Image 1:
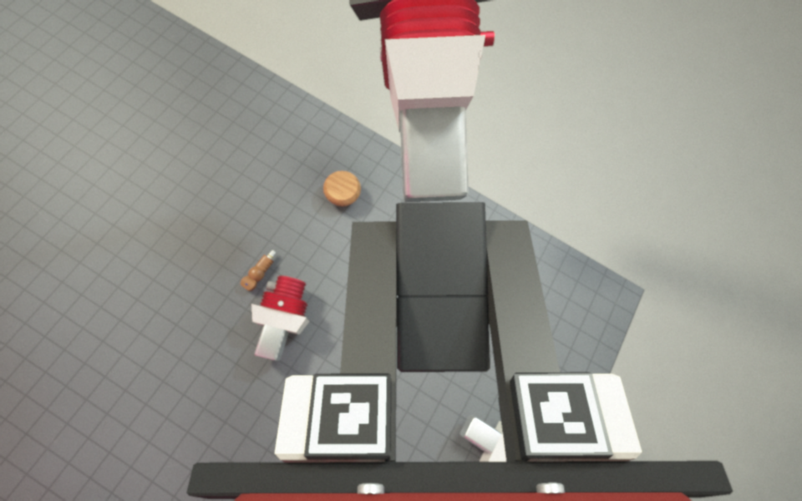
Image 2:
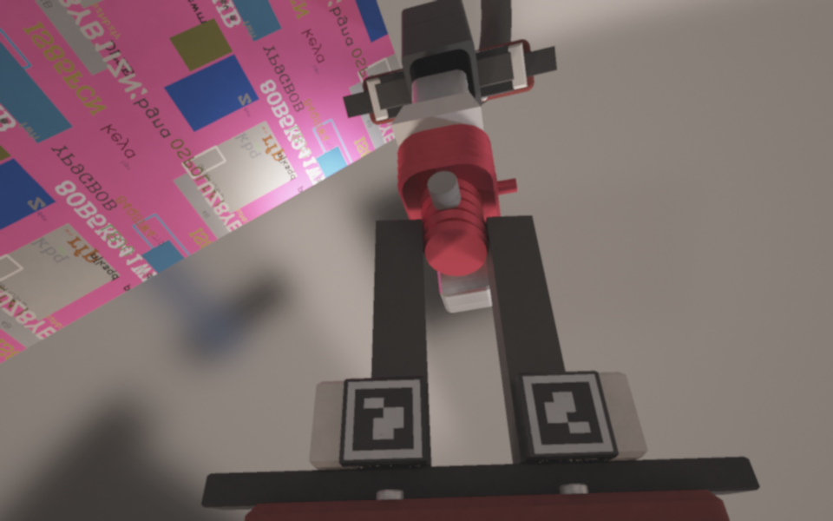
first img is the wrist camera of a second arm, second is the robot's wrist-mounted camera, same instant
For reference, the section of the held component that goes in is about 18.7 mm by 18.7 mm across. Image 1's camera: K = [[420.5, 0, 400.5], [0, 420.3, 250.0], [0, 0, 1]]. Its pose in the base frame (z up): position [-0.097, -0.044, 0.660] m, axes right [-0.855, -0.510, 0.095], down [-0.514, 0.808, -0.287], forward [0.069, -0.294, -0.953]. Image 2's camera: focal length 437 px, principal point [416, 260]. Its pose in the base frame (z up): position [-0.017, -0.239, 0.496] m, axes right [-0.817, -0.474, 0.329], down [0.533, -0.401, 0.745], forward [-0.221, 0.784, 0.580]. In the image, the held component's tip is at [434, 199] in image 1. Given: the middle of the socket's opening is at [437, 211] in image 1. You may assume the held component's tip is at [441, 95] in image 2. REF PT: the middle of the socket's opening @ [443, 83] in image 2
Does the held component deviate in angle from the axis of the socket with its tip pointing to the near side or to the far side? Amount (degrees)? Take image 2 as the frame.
10° to the near side
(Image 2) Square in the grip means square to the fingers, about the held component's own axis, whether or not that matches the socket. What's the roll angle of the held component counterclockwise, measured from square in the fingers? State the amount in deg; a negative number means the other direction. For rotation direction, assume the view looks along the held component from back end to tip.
12
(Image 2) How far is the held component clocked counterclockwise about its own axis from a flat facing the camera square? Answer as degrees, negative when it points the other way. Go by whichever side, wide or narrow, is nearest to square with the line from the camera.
6
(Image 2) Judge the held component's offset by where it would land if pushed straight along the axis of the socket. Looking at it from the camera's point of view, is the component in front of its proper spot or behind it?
behind
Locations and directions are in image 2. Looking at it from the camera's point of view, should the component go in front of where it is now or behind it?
front
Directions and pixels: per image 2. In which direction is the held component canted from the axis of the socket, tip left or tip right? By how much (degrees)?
1° right
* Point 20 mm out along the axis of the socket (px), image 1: [436, 148]
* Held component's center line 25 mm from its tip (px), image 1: [430, 115]
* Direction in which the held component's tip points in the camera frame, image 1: [0.04, 1.00, 0.05]
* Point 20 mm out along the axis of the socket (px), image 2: [447, 112]
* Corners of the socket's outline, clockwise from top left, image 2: [406, 61], [468, 46], [476, 104], [420, 117]
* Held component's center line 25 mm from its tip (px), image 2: [446, 145]
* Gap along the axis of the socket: 3.3 mm
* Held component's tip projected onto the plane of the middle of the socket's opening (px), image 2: [441, 91]
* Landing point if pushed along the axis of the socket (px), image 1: [434, 210]
